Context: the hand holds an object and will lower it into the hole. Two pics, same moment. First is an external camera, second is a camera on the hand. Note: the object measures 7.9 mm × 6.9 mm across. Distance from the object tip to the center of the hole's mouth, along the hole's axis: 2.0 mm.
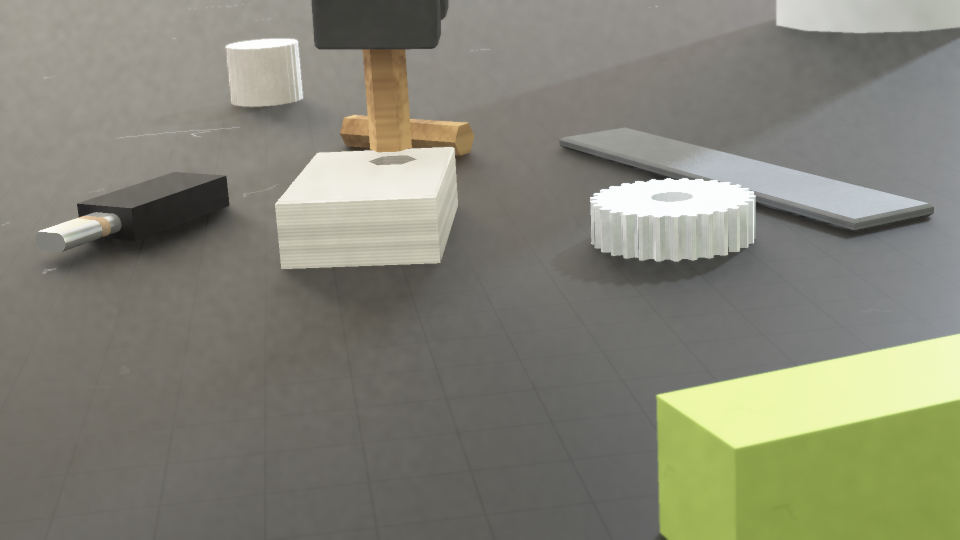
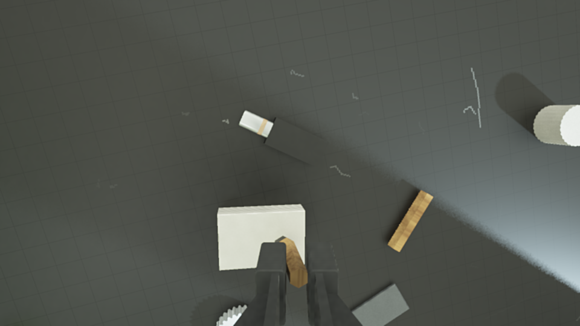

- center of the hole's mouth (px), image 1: [392, 160]
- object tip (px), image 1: [391, 148]
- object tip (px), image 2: [286, 245]
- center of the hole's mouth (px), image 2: [282, 244]
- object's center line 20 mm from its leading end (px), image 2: [293, 263]
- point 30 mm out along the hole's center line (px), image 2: [292, 272]
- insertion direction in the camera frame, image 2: [-0.15, -0.15, 0.98]
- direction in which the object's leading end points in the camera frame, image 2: [-0.16, -0.15, 0.98]
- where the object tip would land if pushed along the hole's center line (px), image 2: [286, 243]
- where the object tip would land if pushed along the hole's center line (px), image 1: [391, 158]

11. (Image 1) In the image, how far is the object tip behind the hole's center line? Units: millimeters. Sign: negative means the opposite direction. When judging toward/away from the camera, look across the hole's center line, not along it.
1.5

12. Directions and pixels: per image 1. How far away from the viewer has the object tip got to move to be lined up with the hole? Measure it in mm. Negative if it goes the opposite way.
-1.5
